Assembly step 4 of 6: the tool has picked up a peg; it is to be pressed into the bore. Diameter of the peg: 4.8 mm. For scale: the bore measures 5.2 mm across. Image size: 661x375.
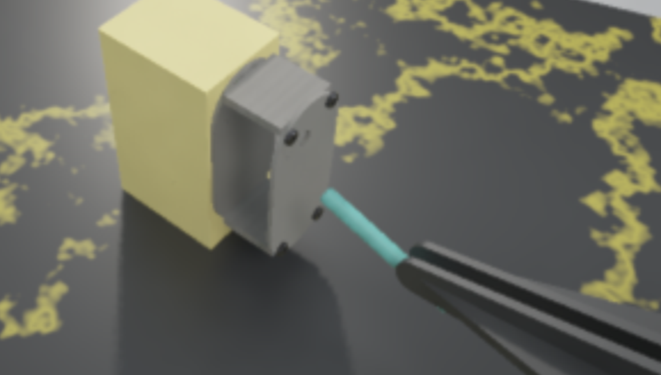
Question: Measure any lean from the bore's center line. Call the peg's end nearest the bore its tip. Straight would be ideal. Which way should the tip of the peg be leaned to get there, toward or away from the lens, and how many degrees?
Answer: Away from the lens, 14°
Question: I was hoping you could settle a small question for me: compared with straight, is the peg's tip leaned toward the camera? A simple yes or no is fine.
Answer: Yes
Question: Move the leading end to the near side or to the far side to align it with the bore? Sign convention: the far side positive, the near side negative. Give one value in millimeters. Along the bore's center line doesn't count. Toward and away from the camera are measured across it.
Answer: -4.5
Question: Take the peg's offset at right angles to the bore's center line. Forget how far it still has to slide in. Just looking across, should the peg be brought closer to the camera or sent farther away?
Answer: closer
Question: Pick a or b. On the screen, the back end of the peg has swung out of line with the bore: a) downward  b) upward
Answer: a
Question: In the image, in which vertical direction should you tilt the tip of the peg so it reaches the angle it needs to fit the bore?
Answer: Down
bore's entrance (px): (304, 138)
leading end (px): (324, 193)
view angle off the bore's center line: 68°
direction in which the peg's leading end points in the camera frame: [-0.72, -0.67, 0.18]
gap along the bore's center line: 11.7 mm
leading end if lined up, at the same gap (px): (339, 158)
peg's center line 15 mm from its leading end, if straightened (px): (370, 221)
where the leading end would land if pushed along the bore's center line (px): (291, 172)
